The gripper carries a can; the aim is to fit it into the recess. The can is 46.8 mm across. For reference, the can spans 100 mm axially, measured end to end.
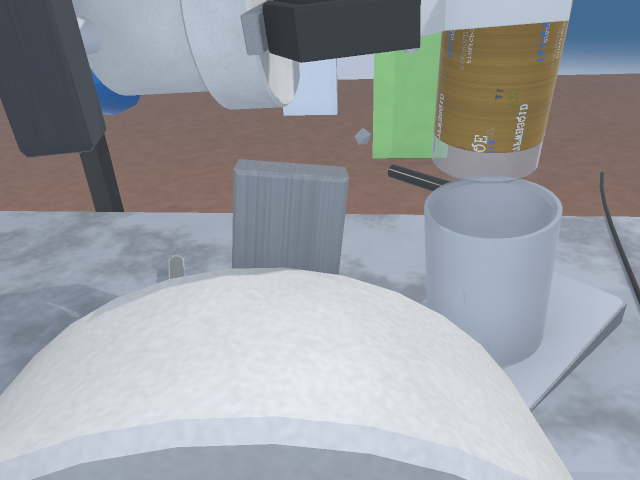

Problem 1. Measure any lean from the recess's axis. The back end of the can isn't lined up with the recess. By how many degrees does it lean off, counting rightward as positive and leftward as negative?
+5°
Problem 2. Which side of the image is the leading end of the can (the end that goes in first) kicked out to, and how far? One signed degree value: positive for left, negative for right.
5°
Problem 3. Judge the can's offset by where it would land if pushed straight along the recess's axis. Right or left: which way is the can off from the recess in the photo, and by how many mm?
Left, 4.2 mm
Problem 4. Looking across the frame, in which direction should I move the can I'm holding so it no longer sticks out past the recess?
To the right.
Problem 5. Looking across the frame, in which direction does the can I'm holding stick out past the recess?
To the left.
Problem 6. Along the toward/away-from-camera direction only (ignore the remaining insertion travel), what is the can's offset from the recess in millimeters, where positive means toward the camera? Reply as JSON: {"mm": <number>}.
{"mm": -20.0}
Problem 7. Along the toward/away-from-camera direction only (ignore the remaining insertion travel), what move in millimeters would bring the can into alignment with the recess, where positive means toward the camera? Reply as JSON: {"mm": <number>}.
{"mm": 20.0}
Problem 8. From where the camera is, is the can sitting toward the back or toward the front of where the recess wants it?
back
